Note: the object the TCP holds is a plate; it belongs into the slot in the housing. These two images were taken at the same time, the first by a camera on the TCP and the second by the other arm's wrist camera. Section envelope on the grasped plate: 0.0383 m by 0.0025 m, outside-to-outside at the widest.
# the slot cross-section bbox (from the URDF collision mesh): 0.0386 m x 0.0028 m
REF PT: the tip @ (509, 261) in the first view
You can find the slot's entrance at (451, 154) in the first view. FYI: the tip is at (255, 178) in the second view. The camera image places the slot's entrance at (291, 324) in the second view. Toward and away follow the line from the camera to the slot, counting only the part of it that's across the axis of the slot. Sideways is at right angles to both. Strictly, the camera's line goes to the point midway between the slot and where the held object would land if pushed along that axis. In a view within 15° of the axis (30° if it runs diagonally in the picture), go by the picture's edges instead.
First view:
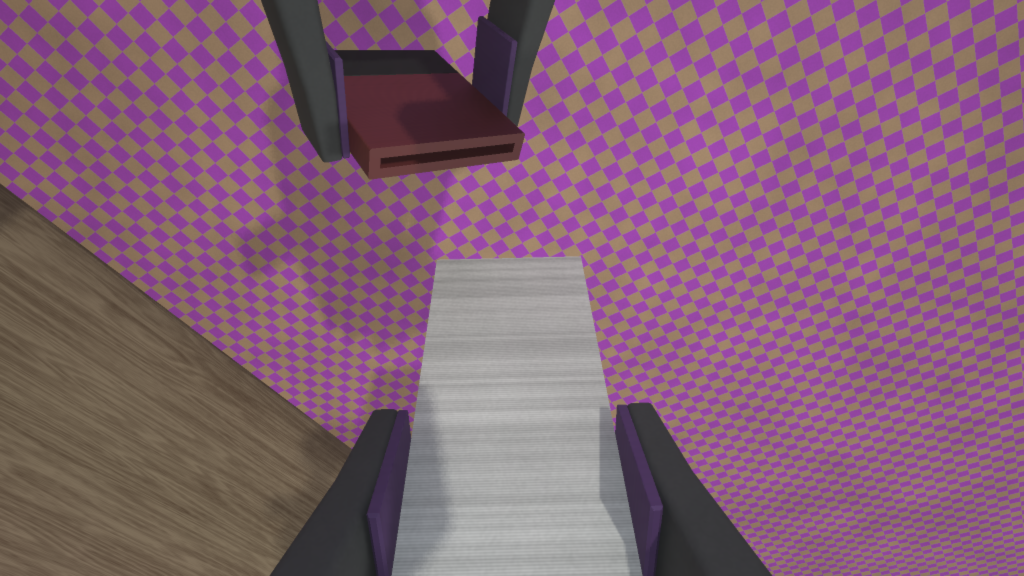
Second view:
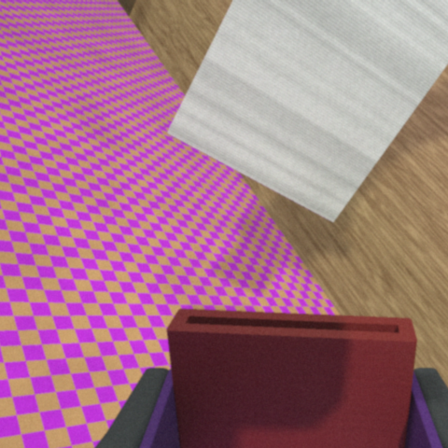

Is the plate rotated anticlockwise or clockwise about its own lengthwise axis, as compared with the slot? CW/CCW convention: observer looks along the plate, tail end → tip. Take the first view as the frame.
Anticlockwise
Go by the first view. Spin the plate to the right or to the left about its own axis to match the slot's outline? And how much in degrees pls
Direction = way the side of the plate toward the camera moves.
13° right
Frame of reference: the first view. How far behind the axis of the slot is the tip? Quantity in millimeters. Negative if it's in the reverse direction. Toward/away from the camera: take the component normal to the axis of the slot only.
21
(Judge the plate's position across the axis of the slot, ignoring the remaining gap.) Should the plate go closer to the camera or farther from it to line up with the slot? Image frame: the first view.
Closer
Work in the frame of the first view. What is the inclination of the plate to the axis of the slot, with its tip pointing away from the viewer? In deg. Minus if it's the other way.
25
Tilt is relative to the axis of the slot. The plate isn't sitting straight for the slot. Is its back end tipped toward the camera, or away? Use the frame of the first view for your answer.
Toward
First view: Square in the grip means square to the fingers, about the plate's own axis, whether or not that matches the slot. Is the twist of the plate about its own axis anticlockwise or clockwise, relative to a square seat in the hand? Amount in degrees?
0°
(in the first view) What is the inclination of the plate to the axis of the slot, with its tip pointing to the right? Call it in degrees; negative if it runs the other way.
22
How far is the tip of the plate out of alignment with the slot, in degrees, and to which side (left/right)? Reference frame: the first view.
22 degrees, right
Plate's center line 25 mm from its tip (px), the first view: (510, 327)
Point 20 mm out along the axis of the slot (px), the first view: (491, 199)
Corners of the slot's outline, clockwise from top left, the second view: (189, 315), (397, 324), (399, 332), (185, 323)
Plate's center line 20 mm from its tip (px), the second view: (308, 91)
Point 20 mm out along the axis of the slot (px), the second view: (291, 219)
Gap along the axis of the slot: 22 mm
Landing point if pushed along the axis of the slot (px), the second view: (258, 275)
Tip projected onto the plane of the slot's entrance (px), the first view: (469, 214)
